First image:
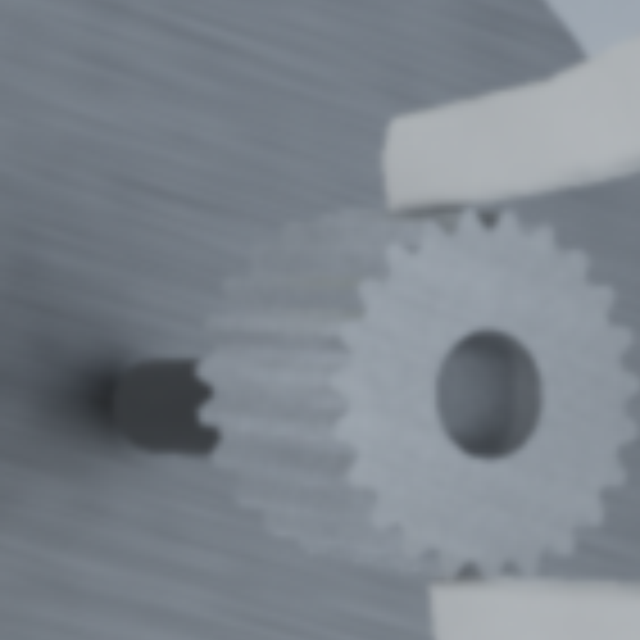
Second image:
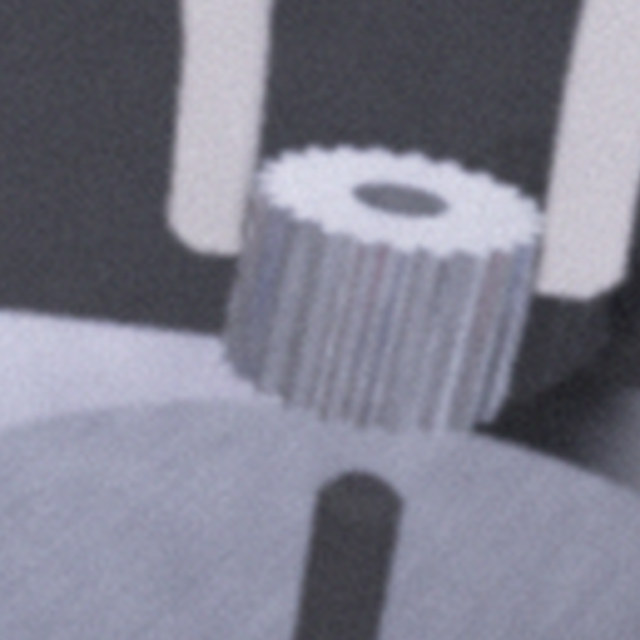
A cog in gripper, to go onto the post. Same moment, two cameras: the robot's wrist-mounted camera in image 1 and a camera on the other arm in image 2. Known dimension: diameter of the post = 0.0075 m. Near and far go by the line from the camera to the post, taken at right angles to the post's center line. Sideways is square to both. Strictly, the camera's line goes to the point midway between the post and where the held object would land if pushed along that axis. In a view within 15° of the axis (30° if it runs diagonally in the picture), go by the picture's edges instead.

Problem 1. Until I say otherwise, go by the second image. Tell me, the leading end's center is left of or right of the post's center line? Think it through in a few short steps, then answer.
Leading end at (358, 372), post at (362, 482)
Gap along the axis ≈ 10.4 mm
Pushed straight on, it lands at (341, 473)
Its miss has a component of 21.9 px left
Scale that way ≈ 11.92 px/mm
Offset = 21.9 / 11.92 = 1.8 mm
So: Left
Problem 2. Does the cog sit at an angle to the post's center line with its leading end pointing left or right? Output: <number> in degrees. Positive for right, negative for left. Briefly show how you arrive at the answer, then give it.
Leading end at (358, 372)
10 mm back along its center line: (384, 267)
If it were straight, that would be at (375, 271)
The difference has a component of 7.3 px right
At about 12.44 px/mm, that's 7.3 / 12.44 = 0.6 mm
Its back end leans asin(0.6 / 10) = 3° that way, so its leading end points left
So: -3
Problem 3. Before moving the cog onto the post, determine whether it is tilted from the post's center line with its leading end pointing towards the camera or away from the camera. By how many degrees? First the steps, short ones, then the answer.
Leading end at (358, 372)
10 mm back along its center line: (384, 267)
If it were straight, that would be at (375, 271)
The difference has a component of 5.1 px away from the camera
At about 5.3 px/mm, that's 5.1 / 5.3 = 1.0 mm
Its back end leans asin(1.0 / 10) = 6° that way, so its leading end points towards the camera
So: Towards, 6°
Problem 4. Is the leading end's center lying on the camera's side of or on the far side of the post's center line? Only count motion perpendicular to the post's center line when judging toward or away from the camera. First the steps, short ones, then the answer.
The second image: leading end at (358, 372), post at (362, 482)
The first image: leading end at (344, 382), post at (268, 408)
Let g be the gap along the axis, d the offset away from the second image's camera, and s the offset to the right in the second image
s ≈ -1.8 mm
In the second image it looks 9.4 mm out along the axis: 0.85 g + 0.52 d = 9.4
In the first image it looks 5.2 mm out along the axis: 0.44 g + 0.89 d + 0.13 s = 5.2
Solving: g = 10.5 mm, d = 0.9 mm
So: Far side
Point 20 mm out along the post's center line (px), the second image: (397, 283)
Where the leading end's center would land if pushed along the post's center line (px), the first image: (277, 382)
